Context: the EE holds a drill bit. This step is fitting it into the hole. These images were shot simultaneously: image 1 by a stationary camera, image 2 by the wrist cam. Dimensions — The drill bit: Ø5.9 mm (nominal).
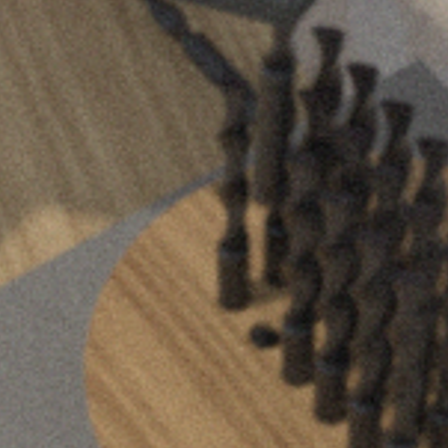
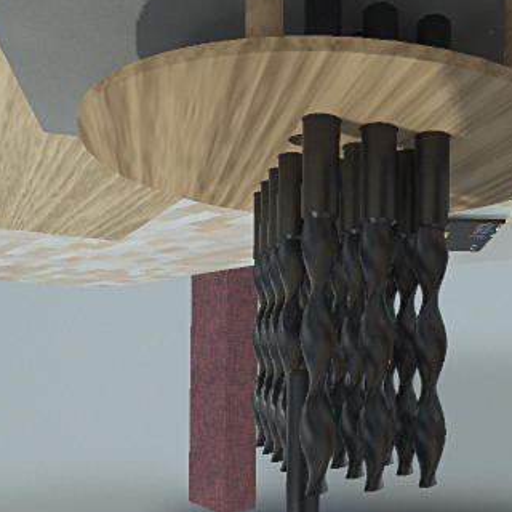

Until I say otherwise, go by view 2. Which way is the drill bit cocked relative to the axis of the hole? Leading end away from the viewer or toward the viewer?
Toward
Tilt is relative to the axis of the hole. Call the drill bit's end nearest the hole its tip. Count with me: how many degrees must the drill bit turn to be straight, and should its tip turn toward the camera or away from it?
3 degrees, away from the camera.
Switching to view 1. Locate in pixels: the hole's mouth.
(265, 335)
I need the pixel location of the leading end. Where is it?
(269, 195)
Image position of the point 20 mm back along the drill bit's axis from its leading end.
(274, 121)
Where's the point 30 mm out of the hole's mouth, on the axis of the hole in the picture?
(265, 229)
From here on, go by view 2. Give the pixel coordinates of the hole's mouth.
(306, 140)
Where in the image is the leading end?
(304, 370)
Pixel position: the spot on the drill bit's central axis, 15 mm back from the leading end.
(303, 455)
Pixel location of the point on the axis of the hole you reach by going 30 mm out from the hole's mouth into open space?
(304, 314)
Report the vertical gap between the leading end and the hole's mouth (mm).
39.7
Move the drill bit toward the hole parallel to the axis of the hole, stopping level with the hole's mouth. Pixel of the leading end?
(307, 142)
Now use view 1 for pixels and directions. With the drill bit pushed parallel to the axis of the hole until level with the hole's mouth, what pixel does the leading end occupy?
(269, 337)
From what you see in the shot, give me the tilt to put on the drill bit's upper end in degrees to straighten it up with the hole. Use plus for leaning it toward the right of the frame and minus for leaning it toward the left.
-2°
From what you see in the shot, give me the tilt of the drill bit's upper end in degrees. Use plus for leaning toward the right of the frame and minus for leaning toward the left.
2°
